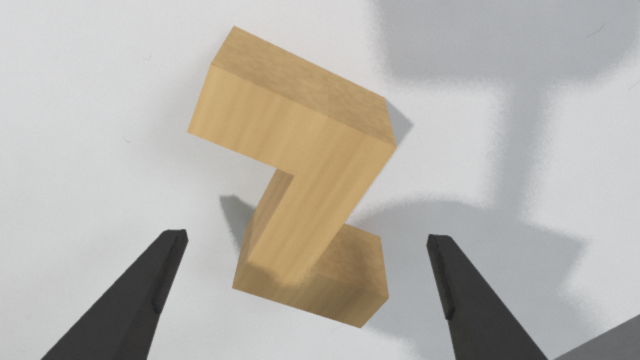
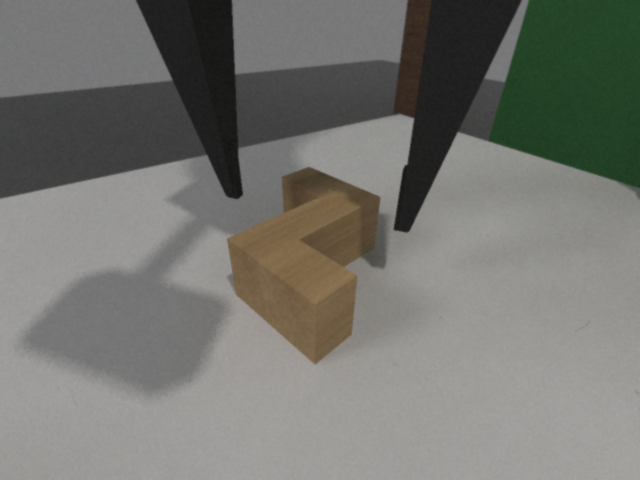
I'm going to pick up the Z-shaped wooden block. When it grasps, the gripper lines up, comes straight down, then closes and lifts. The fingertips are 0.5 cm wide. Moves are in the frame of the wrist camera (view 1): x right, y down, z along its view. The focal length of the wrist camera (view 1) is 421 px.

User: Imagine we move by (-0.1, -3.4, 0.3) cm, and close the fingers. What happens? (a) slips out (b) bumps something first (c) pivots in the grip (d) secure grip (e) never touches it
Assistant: d

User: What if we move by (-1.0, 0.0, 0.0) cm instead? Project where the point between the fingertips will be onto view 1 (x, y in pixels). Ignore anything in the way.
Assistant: (276, 236)
